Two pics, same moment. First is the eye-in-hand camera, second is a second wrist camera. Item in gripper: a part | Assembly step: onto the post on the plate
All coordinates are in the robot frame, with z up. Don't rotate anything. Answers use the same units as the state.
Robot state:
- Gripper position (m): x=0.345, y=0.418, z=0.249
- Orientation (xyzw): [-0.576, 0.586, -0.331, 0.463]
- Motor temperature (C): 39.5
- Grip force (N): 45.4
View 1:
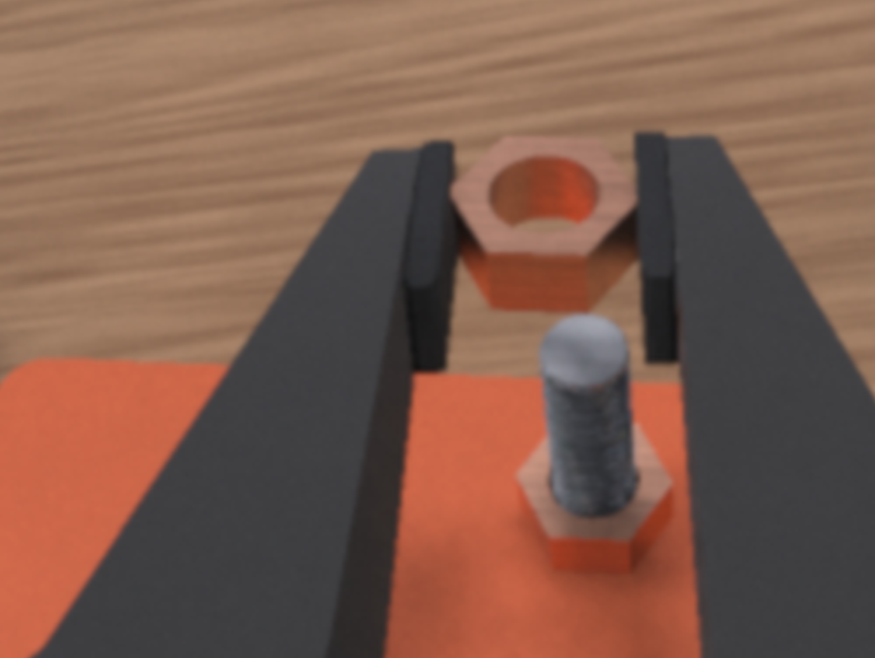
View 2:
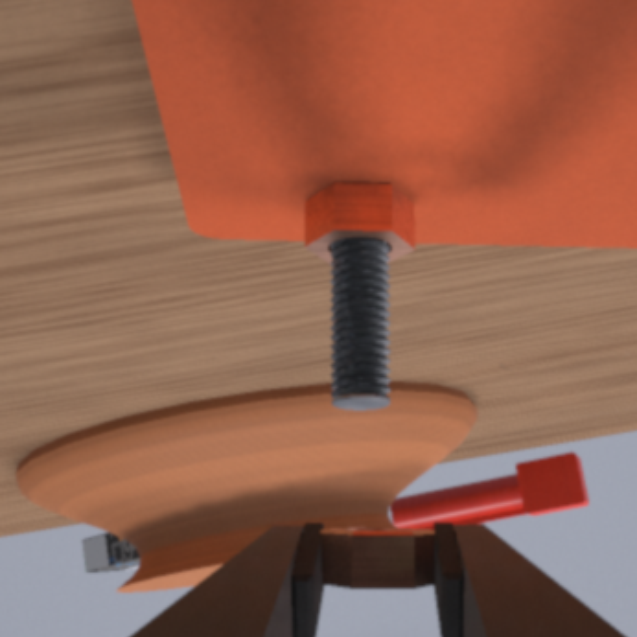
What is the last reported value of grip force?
45.4 N
